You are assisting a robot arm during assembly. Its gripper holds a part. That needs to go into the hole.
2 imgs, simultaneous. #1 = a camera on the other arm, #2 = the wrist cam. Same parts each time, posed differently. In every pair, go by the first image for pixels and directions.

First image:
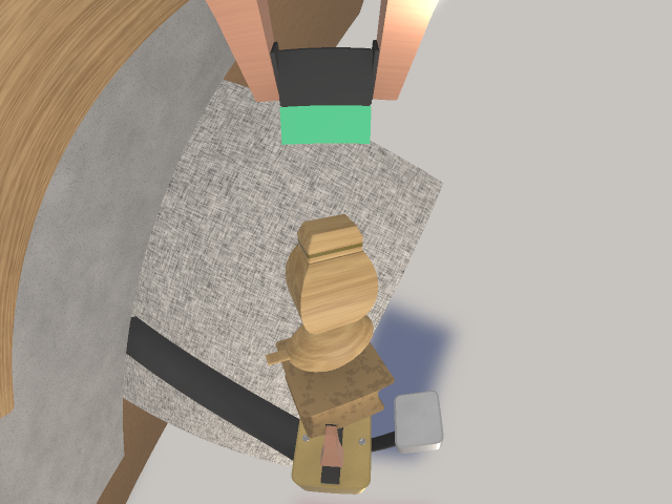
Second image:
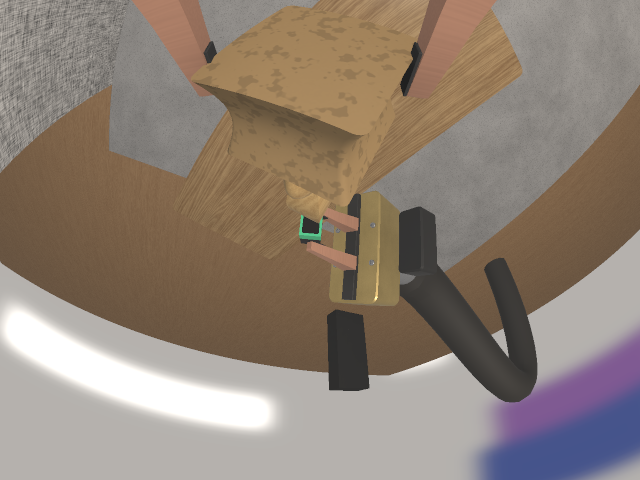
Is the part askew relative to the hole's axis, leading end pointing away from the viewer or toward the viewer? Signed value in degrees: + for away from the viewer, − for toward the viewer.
0
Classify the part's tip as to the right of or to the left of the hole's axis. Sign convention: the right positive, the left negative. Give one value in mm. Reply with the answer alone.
0.5
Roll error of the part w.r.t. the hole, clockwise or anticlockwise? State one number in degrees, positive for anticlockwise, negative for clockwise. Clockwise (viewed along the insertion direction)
-23
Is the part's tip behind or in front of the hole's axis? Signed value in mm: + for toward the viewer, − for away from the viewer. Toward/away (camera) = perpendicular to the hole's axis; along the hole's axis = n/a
3.2
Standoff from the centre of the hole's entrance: 24.7 mm

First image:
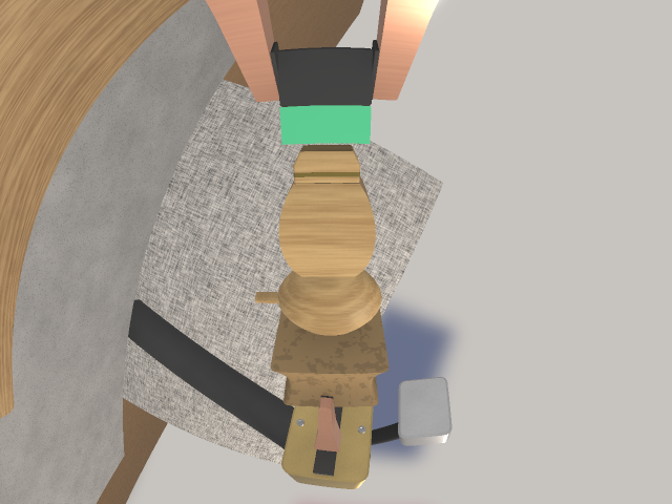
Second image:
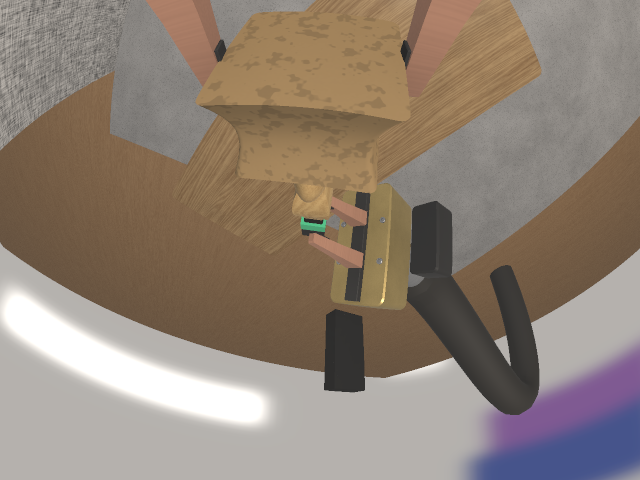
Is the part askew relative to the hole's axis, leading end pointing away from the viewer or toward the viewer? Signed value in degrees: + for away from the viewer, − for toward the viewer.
0
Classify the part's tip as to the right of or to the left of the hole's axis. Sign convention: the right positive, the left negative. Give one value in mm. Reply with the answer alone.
0.0
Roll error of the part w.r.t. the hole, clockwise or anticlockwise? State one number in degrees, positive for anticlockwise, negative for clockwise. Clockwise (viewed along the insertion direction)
0
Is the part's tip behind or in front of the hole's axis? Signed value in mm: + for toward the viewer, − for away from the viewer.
-0.1
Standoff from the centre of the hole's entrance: 2.7 mm
